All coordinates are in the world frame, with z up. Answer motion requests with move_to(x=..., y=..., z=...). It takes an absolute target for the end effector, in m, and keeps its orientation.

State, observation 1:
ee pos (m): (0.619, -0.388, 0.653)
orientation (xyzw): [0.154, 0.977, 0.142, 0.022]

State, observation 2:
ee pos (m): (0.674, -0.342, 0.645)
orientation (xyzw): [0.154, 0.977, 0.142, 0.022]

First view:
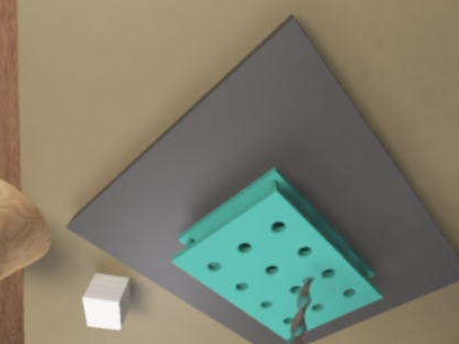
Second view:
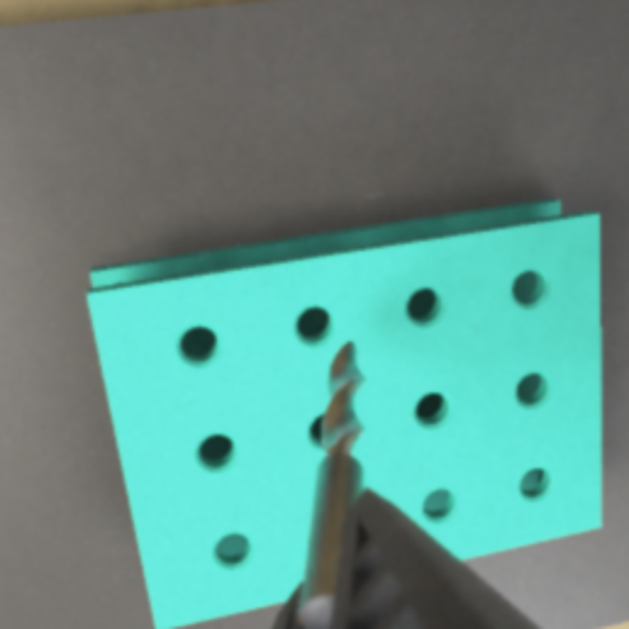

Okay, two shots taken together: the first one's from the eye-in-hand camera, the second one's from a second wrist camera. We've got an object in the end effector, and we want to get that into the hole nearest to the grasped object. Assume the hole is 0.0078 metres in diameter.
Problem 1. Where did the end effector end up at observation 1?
(0.619, -0.388, 0.653)
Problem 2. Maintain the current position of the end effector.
move_to(x=0.674, y=-0.342, z=0.645)
